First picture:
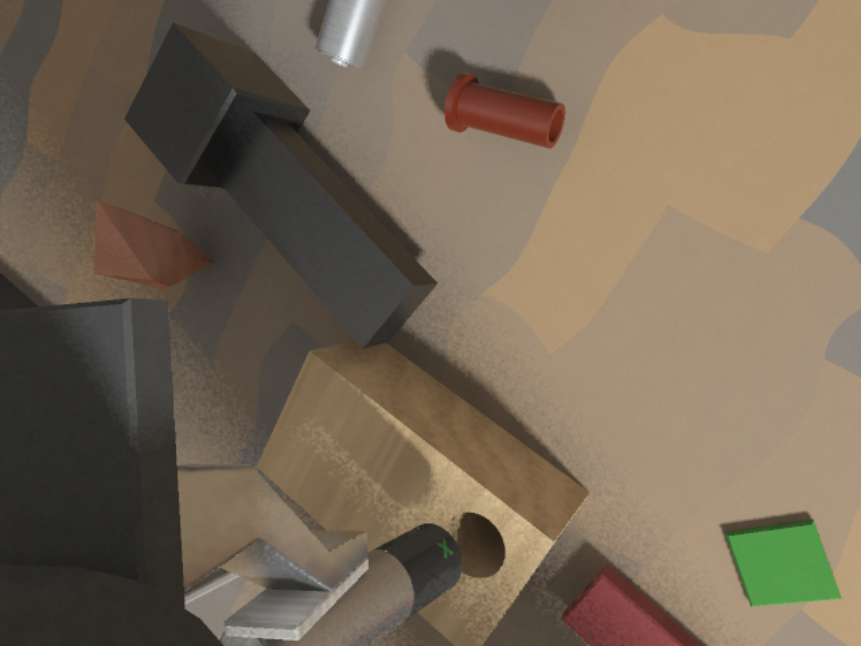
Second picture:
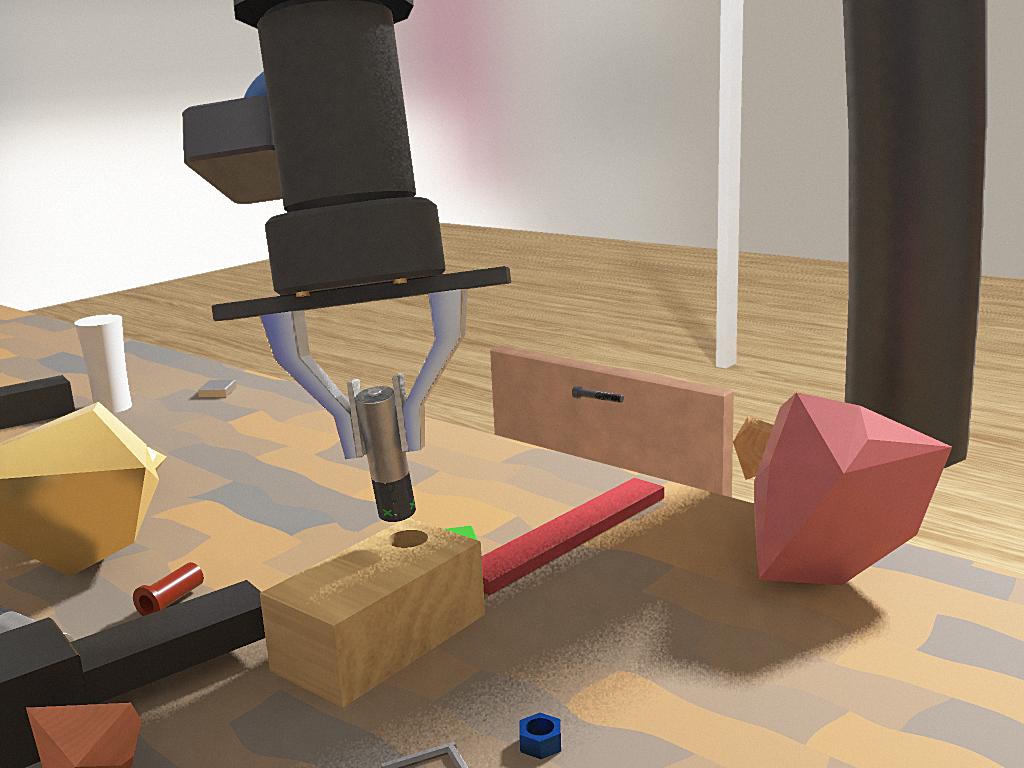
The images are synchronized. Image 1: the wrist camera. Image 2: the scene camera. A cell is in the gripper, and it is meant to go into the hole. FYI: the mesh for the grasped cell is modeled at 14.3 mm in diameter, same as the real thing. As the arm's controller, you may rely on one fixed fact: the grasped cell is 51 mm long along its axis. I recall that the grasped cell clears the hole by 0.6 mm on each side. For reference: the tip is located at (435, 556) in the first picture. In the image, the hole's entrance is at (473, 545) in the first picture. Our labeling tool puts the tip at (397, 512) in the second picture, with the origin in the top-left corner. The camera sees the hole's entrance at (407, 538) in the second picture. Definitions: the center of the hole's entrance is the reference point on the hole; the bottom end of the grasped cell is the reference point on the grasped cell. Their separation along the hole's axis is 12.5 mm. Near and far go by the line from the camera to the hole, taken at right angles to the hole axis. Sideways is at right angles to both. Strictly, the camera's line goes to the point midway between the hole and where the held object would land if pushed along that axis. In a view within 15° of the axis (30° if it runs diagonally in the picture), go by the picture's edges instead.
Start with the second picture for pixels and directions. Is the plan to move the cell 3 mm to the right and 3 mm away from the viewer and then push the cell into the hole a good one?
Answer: Not yet. Tilt the cell's tail end 5 degrees to the right and 6 degrees away from the viewer, pivoting on its tip. Then make that move, and push it straight in.
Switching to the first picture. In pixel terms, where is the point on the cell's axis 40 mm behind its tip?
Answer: (295, 640)
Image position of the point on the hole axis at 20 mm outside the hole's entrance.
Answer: (433, 585)
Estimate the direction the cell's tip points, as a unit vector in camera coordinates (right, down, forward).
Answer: [0.57, -0.05, 0.82]
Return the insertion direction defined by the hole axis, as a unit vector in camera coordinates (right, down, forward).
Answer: [0.46, -0.11, 0.88]
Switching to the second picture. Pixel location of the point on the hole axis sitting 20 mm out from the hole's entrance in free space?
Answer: (403, 490)
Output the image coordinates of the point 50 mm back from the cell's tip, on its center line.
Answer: (374, 394)
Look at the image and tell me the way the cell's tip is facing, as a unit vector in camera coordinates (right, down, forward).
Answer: [0.12, 0.90, 0.42]
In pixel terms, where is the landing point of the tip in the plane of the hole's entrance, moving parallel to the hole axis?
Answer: (399, 542)
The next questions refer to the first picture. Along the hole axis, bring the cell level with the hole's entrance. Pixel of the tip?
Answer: (459, 533)
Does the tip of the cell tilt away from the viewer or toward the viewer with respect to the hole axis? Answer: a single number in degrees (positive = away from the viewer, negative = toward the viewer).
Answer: -3
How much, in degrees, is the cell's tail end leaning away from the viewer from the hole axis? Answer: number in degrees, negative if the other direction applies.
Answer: 3
